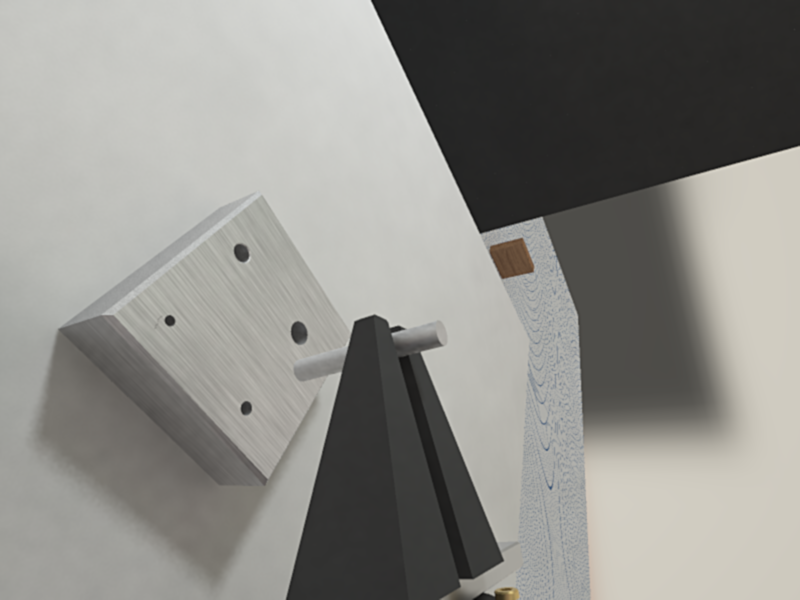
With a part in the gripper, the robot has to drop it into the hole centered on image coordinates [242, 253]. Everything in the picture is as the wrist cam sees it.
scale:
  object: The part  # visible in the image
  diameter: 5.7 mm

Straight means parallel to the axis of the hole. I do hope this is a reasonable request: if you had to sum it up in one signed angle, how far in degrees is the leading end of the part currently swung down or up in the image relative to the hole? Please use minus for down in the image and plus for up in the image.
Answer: -5°
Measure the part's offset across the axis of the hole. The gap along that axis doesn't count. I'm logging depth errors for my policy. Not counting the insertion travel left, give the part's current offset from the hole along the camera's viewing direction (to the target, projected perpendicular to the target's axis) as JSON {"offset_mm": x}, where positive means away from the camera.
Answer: {"offset_mm": -15.5}
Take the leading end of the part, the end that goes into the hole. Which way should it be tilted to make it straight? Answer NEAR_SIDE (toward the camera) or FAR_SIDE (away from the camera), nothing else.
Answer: FAR_SIDE
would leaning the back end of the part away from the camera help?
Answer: no
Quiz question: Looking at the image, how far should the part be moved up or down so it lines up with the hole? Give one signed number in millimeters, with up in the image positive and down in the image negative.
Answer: +35.7 mm
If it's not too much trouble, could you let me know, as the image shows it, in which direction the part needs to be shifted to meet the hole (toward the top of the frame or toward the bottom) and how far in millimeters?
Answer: Toward the top of the frame, 35.7 mm
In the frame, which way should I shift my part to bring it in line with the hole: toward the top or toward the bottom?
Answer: top
